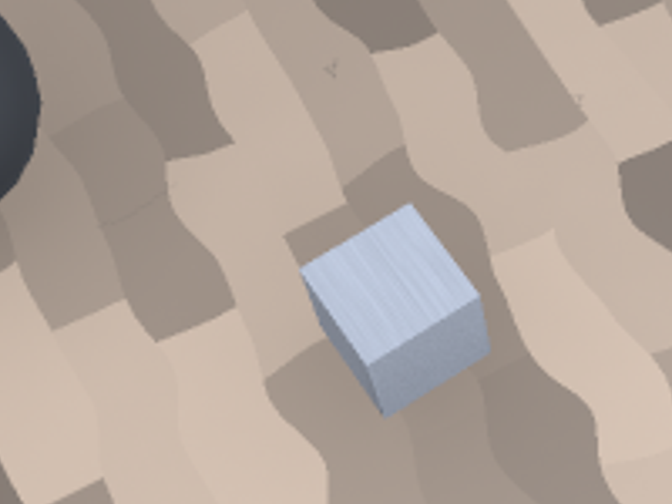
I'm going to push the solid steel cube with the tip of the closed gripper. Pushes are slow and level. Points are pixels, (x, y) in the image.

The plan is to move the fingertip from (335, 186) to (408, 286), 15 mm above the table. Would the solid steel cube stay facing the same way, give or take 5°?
No
